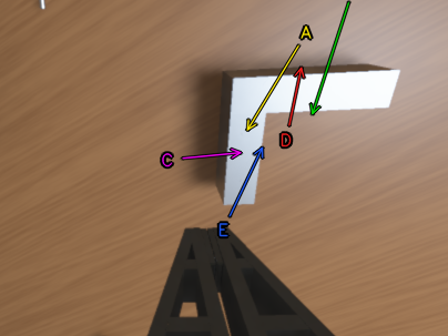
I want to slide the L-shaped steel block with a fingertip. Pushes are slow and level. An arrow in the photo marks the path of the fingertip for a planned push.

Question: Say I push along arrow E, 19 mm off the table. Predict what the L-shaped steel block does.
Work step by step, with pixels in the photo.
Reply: The push goes from [229, 216] to [262, 147].
In the photo, it goes mostly up.
The center of mass is at [273, 116].
The push's line passes through the center of mass.
Pushing up, through the center of mass, slides it with almost no turn.
Answer: It slides along with almost no turn.
